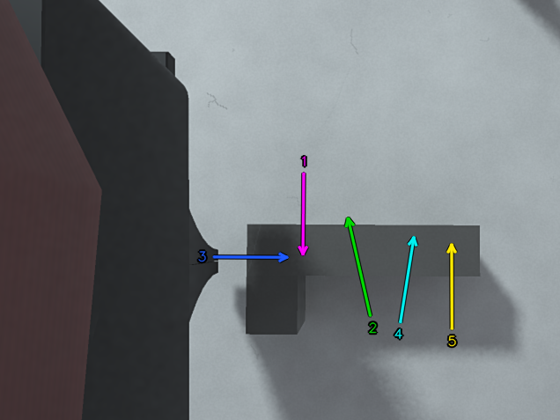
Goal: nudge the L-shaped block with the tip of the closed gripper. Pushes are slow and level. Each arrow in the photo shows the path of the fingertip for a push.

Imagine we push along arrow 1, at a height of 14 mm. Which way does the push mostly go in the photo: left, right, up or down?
down

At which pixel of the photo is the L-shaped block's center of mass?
(345, 259)

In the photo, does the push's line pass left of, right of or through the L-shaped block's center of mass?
Left of it

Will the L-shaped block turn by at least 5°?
Yes.
